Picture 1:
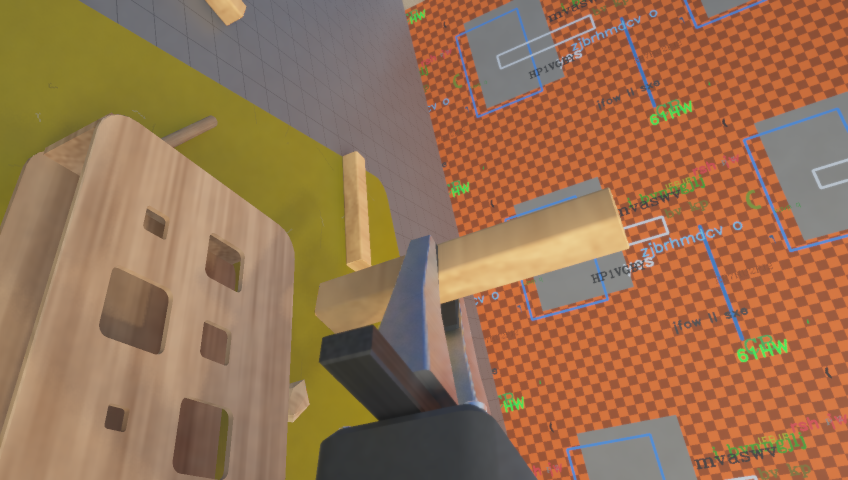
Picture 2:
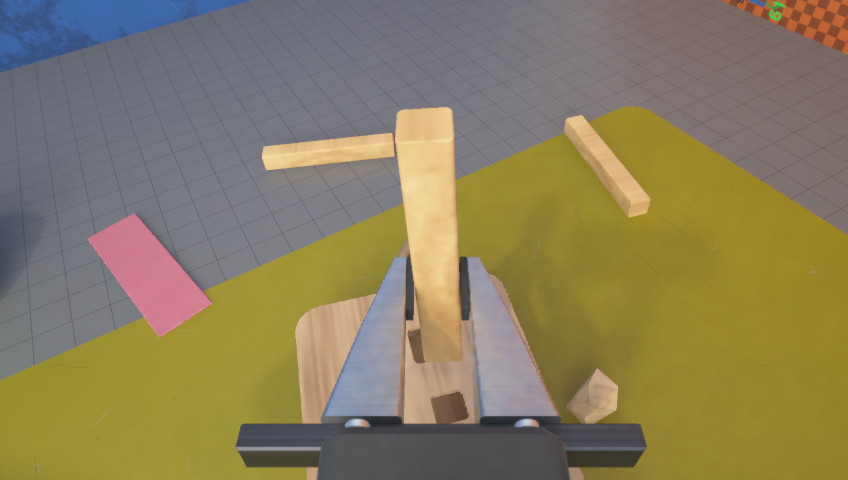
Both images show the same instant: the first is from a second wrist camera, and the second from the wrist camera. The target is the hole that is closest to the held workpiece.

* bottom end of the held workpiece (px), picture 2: (442, 345)
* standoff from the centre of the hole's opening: 44.9 mm
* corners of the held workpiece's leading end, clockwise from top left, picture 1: (319, 281), (341, 303), (336, 336), (313, 314)
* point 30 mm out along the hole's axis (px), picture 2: (446, 367)
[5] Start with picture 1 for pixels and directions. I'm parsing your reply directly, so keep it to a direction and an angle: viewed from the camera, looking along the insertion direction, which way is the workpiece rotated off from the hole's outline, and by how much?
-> clockwise 13°
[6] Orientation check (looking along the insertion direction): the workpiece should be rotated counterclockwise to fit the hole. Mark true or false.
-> True
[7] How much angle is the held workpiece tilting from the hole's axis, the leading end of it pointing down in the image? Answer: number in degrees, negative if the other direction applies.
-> 0
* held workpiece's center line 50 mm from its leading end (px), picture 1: (480, 261)
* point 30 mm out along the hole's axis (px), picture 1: (289, 319)
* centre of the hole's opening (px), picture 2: (449, 407)
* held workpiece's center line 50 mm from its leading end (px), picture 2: (434, 243)
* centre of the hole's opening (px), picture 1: (216, 342)
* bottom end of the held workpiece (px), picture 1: (328, 308)
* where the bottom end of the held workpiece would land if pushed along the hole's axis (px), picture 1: (214, 344)
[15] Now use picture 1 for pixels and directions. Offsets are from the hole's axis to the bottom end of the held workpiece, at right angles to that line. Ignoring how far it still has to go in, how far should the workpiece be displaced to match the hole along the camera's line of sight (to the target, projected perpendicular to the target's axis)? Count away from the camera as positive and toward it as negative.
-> +0.9 mm
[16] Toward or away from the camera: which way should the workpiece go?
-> Away from the camera
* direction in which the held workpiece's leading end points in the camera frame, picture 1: [-0.89, 0.30, 0.34]
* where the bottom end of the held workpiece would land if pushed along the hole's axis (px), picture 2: (448, 409)
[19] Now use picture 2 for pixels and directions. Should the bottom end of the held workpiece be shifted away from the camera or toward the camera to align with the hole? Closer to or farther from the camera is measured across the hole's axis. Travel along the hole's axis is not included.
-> away
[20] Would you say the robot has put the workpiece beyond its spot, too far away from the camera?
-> No
